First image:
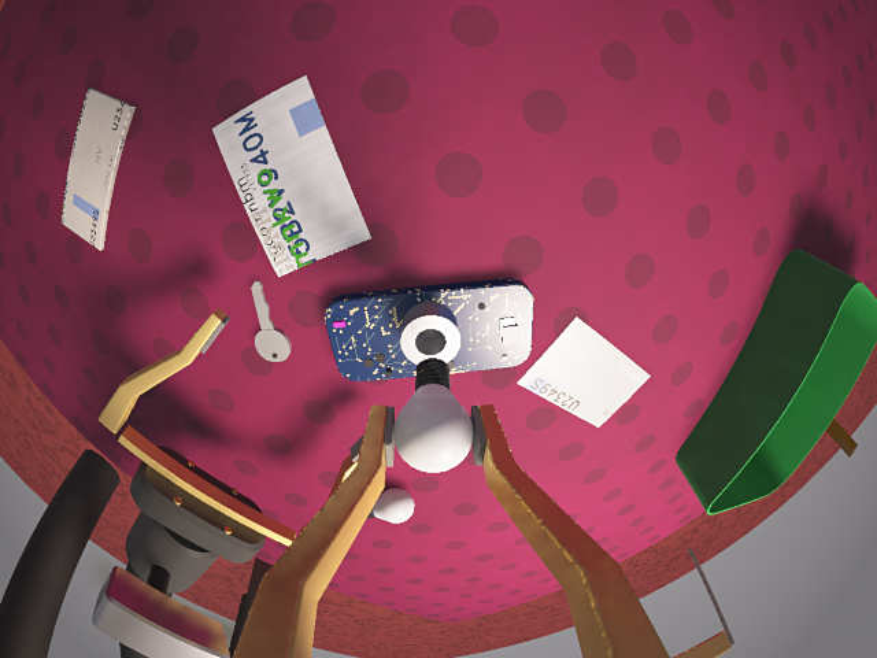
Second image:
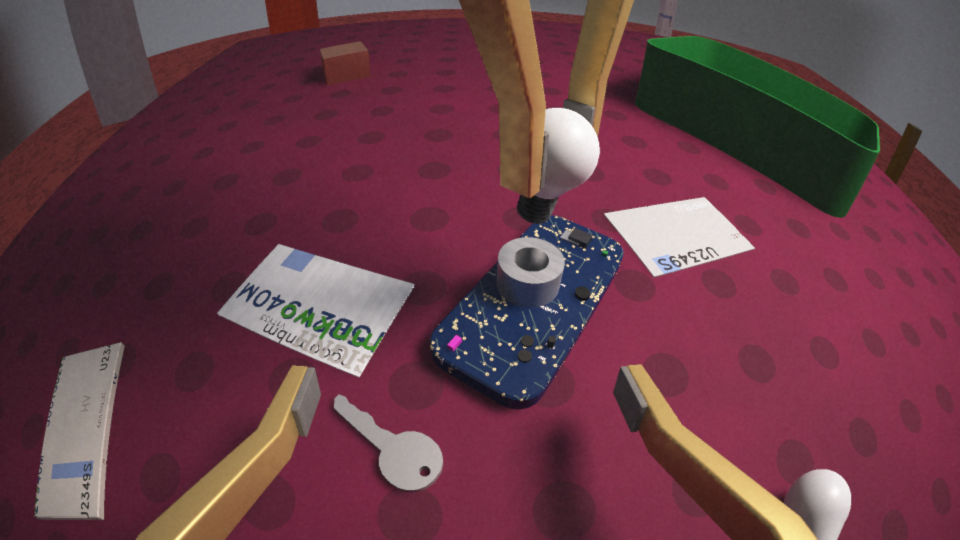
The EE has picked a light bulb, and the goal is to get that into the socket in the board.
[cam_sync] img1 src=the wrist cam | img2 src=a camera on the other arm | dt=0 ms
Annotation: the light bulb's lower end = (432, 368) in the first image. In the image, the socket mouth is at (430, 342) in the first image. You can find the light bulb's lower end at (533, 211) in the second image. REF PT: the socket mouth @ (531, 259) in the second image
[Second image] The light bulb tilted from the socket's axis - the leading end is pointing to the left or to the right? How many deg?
Left, 10°

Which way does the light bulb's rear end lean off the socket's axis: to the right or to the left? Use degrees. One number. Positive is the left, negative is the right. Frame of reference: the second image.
-10

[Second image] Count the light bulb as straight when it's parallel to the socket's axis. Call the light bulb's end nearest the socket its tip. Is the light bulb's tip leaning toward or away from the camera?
It's leaning away from the camera.

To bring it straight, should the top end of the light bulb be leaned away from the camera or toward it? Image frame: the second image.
Lean it 8 degrees away from the camera.

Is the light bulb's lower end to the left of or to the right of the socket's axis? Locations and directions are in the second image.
Left

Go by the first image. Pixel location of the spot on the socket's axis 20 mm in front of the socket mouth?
(432, 367)

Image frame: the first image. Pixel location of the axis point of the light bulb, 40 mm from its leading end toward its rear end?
(433, 455)

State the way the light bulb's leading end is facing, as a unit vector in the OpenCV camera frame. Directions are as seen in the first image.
[-0.02, -0.65, 0.76]

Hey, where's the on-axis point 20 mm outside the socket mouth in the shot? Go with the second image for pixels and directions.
(536, 221)

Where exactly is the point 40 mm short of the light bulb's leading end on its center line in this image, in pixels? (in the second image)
(565, 128)

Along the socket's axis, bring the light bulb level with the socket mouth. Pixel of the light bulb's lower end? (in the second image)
(527, 256)

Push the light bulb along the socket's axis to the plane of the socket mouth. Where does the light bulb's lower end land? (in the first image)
(430, 338)

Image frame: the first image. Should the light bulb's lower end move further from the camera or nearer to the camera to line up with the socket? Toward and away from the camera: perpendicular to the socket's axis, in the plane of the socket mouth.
Further

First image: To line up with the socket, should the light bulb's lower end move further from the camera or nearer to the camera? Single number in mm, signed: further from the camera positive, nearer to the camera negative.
2
